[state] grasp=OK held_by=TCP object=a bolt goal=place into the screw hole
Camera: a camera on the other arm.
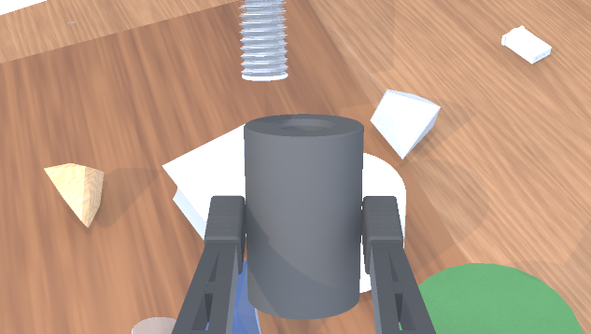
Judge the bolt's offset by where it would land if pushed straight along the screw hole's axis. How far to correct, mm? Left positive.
-8.2 mm
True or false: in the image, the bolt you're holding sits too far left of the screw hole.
True
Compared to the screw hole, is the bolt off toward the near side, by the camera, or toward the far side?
Toward the near side, 2.7 mm.
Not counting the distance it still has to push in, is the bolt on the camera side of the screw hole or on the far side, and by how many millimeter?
On the camera side, 2.7 mm.
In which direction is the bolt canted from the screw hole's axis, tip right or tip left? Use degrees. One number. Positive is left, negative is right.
-1
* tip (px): [264, 77]
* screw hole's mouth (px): [303, 124]
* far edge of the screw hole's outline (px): [303, 119]
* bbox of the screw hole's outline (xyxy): [278, 119, 328, 129]
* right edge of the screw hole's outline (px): [329, 124]
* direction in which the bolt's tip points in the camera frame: [0.02, 0.95, 0.32]
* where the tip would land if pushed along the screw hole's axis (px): [265, 127]
